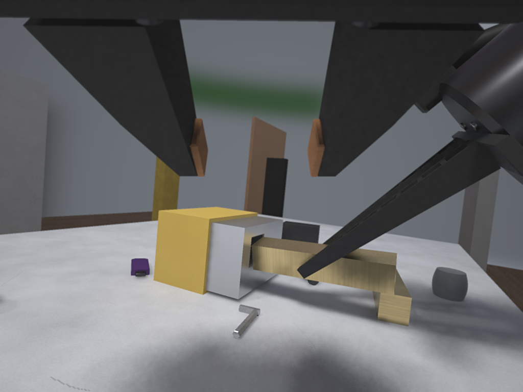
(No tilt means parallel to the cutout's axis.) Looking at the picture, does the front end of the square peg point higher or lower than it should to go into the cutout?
lower
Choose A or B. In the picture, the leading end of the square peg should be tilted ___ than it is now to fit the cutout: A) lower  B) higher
B
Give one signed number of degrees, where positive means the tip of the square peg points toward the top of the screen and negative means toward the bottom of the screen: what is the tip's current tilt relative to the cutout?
-3
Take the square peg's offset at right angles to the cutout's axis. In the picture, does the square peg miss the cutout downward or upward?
It misses downward in the picture.
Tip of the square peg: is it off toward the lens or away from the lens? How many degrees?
Away from the lens, 2°
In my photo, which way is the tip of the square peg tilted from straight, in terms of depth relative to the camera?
Away from the camera
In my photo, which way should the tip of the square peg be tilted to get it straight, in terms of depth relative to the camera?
Toward the camera
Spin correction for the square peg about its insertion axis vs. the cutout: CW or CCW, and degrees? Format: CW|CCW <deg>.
CW 12
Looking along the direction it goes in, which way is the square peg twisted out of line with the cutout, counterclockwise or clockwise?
It's twisted 12° counterclockwise out of line.
